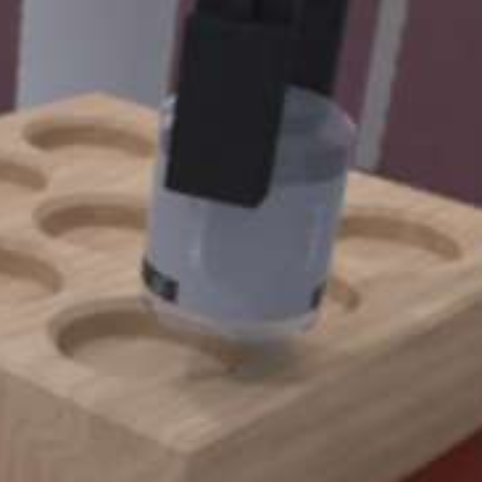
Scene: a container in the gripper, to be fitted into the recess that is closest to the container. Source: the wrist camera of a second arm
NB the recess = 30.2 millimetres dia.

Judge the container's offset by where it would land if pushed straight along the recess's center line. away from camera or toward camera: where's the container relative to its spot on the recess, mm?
toward camera, 2 mm

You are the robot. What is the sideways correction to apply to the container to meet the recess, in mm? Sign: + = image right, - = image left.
-12 mm

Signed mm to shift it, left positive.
12 mm

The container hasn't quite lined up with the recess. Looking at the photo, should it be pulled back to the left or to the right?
It should be pulled back to the left.

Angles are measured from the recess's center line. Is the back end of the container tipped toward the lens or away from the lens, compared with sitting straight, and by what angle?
Toward the lens, 2°

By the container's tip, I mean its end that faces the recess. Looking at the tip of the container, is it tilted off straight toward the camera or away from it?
Away
